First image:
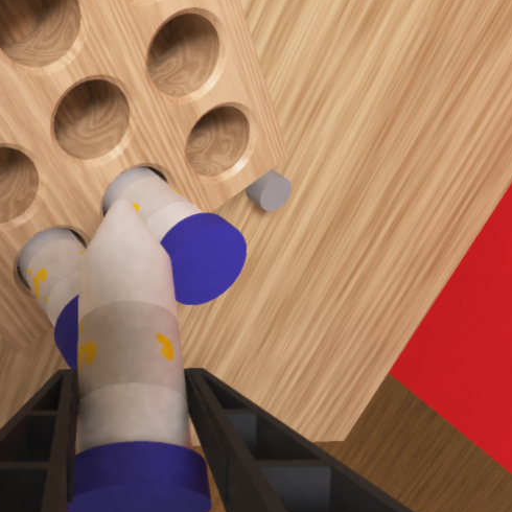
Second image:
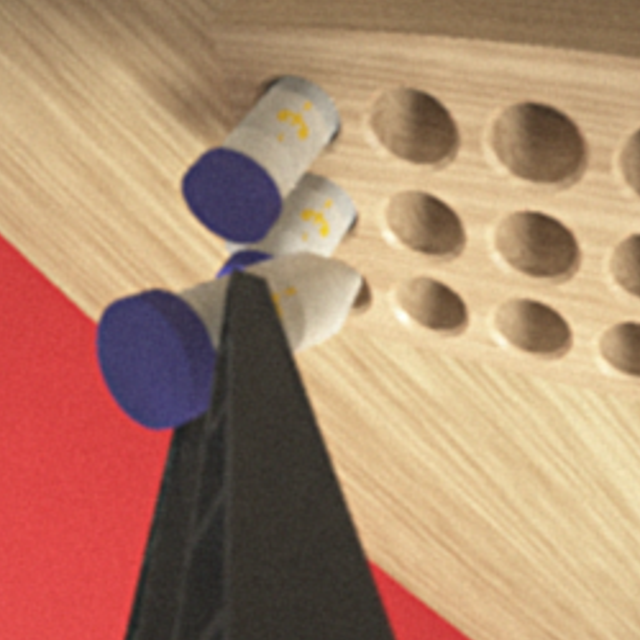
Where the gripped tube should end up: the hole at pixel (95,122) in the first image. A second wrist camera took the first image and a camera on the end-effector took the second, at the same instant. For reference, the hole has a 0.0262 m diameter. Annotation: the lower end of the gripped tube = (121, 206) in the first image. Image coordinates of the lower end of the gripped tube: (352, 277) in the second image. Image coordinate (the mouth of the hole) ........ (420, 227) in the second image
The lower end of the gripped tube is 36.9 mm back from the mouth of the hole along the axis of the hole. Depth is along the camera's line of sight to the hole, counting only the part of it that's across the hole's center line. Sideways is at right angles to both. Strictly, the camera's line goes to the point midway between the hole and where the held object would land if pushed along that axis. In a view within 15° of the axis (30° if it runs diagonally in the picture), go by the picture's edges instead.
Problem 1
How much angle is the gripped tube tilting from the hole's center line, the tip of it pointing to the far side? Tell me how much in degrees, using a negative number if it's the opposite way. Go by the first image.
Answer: +2
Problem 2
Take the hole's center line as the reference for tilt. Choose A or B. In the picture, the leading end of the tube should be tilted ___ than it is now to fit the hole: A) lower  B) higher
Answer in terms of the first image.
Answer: A
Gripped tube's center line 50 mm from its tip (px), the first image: (130, 374)
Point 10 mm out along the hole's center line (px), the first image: (108, 133)
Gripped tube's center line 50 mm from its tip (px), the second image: (233, 327)
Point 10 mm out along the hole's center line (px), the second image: (409, 249)
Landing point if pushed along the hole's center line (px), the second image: (401, 194)
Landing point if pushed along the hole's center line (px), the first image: (70, 157)
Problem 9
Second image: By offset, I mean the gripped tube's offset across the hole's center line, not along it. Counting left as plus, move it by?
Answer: -10.1 mm
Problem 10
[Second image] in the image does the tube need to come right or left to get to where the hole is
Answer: right
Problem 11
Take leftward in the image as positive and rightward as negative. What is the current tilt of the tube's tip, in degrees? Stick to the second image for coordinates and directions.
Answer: -19°
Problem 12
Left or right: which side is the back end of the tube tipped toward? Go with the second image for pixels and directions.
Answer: Left
